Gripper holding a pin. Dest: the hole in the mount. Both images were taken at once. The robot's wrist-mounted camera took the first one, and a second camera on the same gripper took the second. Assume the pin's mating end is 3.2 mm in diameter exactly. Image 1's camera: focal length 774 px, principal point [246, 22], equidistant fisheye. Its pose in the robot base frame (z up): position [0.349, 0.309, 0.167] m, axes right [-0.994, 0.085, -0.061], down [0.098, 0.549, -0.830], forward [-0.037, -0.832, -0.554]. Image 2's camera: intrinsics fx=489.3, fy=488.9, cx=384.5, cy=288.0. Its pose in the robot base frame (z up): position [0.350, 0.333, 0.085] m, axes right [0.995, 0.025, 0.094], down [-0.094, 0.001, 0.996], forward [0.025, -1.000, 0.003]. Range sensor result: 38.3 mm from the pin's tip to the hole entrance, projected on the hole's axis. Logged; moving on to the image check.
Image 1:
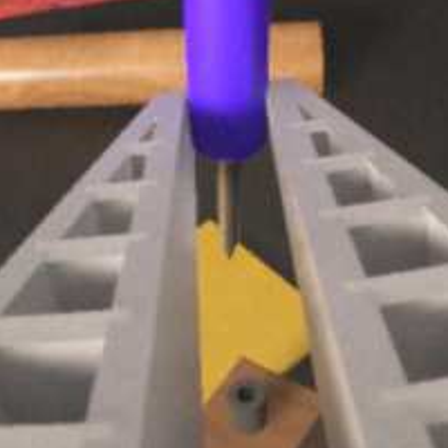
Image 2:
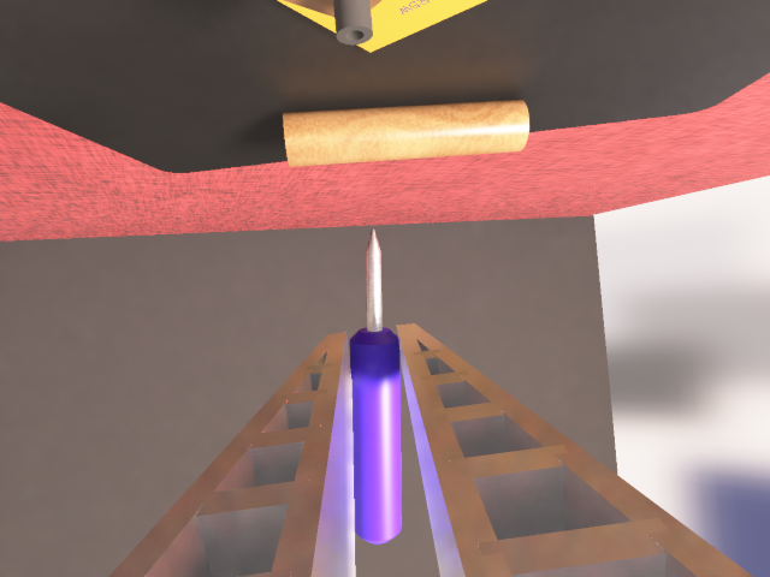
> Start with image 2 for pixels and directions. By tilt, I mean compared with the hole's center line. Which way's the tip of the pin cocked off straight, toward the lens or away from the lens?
Toward
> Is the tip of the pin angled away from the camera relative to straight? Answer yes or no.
no
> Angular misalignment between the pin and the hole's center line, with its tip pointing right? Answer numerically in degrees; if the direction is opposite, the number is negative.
4.5
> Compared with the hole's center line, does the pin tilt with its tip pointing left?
No
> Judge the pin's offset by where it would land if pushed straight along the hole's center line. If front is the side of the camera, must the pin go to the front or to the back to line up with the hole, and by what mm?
To the front, 2.8 mm.
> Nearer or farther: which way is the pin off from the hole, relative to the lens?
Farther
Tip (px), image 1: [229, 259]
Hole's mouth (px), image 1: [246, 394]
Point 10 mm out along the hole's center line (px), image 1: [242, 367]
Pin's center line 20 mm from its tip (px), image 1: [228, 156]
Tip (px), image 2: [372, 228]
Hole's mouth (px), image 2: [354, 35]
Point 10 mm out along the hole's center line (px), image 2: [359, 85]
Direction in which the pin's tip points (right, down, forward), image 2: [-0.01, -0.99, -0.12]
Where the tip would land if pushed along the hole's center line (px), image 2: [355, 42]
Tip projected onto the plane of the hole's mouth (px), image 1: [244, 381]
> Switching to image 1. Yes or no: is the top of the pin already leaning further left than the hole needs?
no
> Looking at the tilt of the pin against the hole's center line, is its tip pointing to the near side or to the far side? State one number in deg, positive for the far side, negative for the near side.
-6.8
